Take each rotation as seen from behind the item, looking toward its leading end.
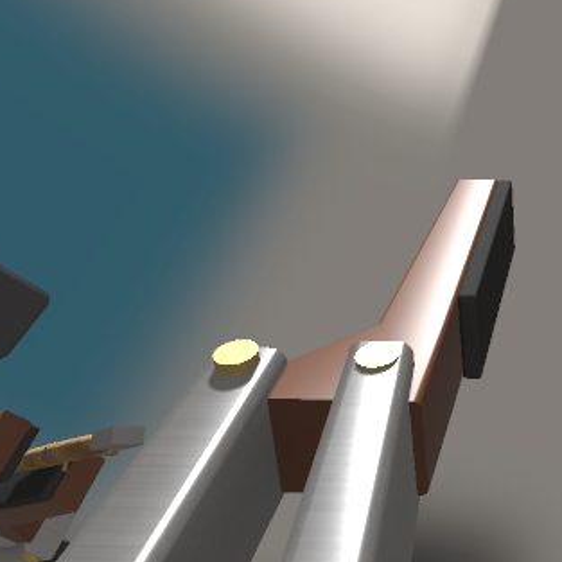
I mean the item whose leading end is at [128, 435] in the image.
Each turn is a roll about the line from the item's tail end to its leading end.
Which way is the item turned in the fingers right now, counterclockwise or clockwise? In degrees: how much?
Clockwise, 25 degrees
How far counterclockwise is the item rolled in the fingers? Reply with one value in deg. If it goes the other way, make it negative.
-25
